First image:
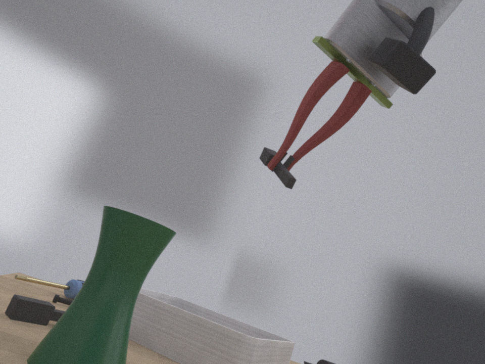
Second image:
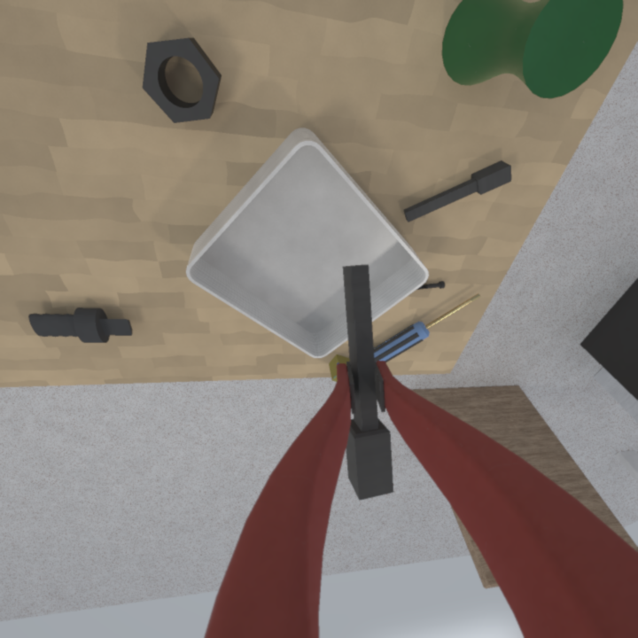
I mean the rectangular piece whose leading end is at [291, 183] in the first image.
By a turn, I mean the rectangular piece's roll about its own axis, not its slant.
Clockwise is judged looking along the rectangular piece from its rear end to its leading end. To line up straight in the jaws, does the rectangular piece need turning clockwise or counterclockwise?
Counterclockwise
